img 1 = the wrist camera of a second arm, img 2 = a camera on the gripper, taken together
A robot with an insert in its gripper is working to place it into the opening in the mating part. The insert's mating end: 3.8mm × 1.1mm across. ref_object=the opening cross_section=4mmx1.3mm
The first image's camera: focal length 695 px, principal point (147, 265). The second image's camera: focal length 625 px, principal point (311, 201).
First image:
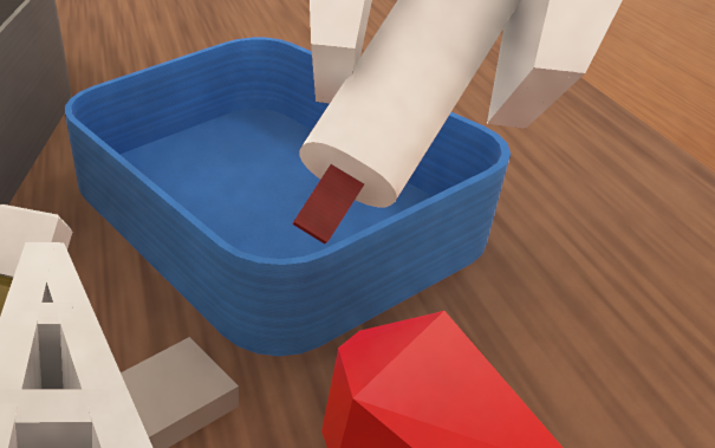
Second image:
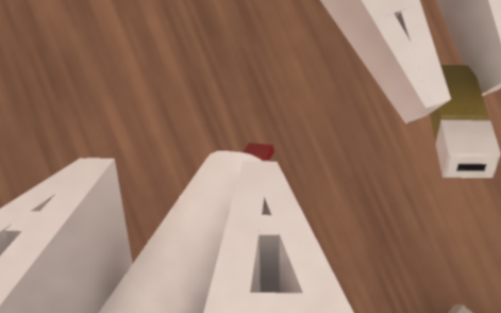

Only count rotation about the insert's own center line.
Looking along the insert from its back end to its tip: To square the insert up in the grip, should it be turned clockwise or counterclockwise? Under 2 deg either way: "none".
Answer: Clockwise
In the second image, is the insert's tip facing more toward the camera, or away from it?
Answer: Away
